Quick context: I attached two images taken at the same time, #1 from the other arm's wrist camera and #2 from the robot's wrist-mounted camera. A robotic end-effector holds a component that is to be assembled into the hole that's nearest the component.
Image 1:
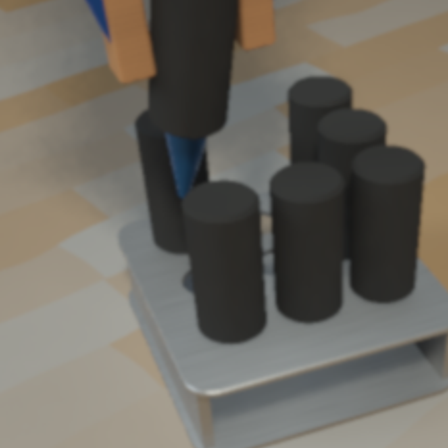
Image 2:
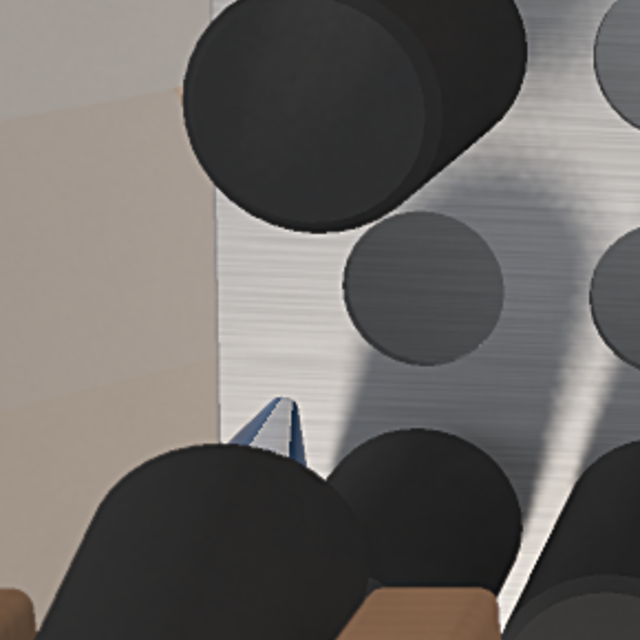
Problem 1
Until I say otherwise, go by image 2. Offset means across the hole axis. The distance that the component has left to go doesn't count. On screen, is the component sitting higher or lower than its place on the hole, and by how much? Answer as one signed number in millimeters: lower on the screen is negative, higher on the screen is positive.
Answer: -2.6 mm
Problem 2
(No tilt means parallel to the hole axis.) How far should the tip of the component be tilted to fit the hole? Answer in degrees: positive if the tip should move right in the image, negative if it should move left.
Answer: +6°
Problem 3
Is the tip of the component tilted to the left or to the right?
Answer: The tip is tilted to the left.
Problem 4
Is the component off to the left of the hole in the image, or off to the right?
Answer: It's off to the left.
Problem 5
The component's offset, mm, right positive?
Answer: -4.4 mm
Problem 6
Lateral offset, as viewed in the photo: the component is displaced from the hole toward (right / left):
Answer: Left
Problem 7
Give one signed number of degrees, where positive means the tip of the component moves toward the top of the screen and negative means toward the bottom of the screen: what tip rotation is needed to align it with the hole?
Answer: -10
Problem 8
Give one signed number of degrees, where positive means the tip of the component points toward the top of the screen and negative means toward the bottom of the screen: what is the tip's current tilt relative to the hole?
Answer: 10
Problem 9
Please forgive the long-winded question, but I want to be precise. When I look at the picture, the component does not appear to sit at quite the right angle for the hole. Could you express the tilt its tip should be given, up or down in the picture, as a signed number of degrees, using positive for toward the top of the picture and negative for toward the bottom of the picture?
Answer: -10°
